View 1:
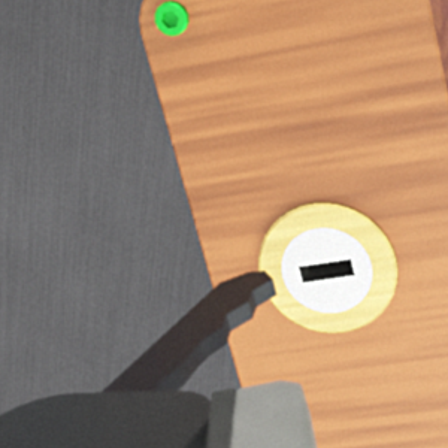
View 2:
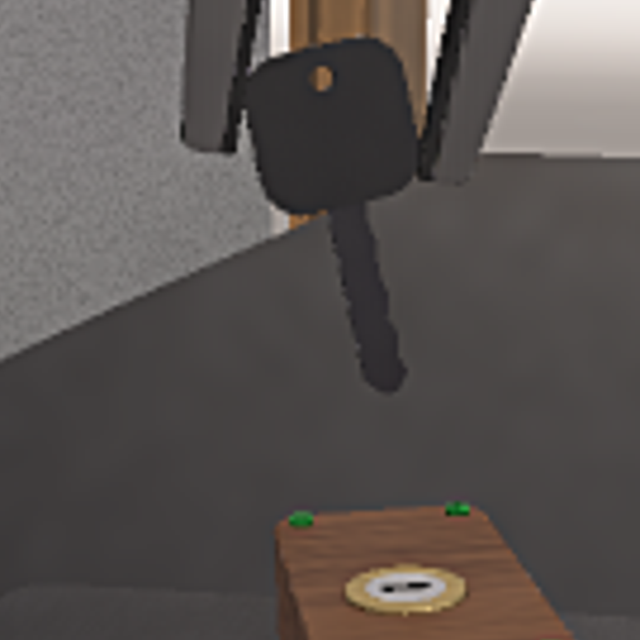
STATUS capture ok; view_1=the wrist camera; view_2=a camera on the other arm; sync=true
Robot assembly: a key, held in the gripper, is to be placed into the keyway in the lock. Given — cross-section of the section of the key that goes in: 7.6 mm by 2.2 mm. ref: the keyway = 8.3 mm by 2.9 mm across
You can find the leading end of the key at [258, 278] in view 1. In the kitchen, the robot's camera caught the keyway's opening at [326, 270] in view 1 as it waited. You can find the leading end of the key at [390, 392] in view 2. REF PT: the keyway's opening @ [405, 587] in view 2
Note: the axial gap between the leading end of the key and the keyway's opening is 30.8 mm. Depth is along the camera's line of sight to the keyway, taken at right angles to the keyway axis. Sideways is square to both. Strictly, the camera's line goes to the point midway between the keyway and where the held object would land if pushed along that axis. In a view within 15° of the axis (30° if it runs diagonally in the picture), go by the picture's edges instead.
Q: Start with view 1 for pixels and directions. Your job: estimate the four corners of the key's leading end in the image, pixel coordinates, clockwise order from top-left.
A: [248, 271], [264, 270], [268, 286], [252, 287]

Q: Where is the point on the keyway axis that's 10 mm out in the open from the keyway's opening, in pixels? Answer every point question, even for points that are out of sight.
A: [314, 298]

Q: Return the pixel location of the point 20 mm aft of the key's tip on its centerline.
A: [185, 350]

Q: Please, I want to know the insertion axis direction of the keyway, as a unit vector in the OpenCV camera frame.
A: [0.17, -0.41, 0.89]

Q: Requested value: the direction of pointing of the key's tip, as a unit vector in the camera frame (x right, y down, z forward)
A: [0.37, -0.42, 0.83]

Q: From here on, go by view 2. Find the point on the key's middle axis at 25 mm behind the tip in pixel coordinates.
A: [358, 250]

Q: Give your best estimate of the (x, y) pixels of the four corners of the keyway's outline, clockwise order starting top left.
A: [380, 586], [428, 582], [431, 588], [383, 592]

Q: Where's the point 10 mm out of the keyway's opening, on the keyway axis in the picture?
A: [405, 531]

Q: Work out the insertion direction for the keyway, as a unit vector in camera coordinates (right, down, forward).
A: [-0.03, 0.93, 0.37]

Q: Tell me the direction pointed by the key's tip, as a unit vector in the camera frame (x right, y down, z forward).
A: [0.17, 0.90, 0.41]

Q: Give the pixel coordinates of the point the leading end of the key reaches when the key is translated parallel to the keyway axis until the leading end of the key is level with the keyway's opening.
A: [392, 563]

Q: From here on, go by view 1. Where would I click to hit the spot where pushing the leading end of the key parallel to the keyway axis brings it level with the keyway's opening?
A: [306, 194]

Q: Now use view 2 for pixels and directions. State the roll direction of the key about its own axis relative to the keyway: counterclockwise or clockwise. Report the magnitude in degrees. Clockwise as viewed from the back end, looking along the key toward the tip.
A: 0 degrees

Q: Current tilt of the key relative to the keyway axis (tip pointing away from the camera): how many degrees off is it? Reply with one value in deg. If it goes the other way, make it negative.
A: 1

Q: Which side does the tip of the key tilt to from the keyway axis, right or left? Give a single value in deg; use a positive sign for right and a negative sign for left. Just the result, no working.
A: 12

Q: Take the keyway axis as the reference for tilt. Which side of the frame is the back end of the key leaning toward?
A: Left

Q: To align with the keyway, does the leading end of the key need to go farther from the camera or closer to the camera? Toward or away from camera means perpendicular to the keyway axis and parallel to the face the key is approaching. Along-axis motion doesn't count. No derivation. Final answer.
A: closer

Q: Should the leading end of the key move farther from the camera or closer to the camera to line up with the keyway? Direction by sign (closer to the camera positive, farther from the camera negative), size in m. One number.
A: 0.0121

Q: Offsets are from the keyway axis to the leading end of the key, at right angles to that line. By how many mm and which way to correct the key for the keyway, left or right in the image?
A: 2.2 mm right

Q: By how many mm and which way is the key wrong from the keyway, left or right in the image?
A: 2.2 mm left

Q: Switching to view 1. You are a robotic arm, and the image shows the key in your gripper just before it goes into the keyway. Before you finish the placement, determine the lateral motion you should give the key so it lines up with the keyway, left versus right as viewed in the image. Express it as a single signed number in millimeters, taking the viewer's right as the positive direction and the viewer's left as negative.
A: +7.8 mm

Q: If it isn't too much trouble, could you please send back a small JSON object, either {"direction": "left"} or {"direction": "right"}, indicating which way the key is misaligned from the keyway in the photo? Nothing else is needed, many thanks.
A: {"direction": "left"}
